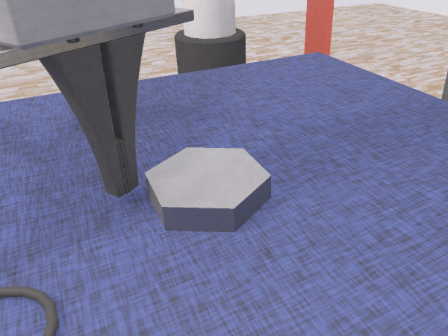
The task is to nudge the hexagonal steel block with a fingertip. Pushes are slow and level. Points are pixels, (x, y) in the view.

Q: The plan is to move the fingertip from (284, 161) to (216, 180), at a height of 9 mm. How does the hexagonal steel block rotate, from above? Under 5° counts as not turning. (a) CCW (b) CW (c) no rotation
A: c
